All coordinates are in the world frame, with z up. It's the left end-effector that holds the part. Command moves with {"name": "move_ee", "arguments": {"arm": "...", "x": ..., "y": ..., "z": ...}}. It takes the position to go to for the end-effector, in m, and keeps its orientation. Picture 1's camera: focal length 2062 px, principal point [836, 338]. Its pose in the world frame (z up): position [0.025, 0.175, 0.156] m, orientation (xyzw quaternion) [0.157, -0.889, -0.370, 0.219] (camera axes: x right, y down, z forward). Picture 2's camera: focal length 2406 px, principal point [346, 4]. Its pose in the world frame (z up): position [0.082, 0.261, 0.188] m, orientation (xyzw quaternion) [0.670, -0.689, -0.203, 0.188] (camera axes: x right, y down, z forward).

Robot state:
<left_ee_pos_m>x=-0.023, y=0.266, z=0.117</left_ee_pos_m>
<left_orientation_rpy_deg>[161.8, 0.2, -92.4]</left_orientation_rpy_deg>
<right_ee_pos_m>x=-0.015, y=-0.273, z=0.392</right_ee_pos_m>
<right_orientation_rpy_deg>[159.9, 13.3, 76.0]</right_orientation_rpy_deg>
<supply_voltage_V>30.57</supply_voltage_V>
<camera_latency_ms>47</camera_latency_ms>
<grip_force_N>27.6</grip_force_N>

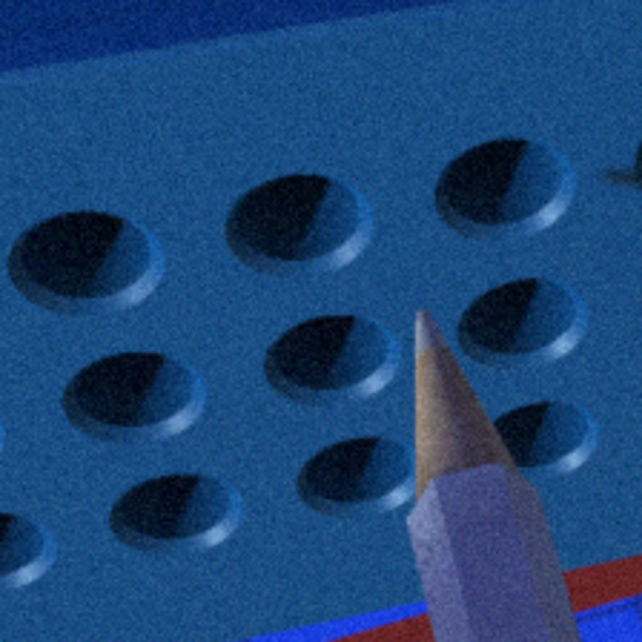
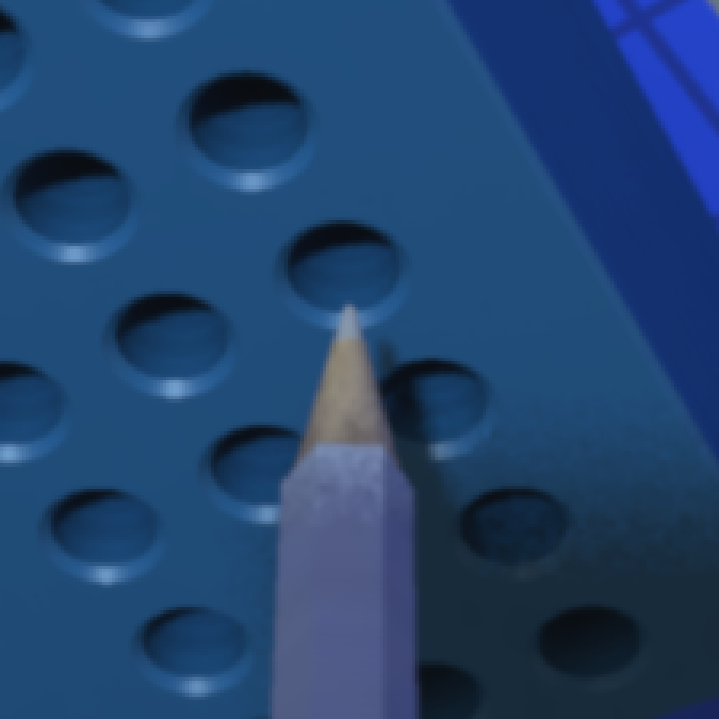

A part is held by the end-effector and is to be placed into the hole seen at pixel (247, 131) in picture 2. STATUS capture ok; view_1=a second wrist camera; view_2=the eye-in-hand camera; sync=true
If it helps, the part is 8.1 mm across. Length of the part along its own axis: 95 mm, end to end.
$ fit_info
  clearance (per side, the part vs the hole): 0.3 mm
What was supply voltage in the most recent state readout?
30.57 V
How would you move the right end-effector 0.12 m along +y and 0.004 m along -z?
{"name": "move_ee", "arguments": {"arm": "right", "x": -0.015, "y": -0.153, "z": 0.388}}
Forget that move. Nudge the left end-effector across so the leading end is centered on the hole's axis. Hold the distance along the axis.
{"name": "move_ee", "arguments": {"arm": "left", "x": -0.019, "y": 0.273, "z": 0.117}}
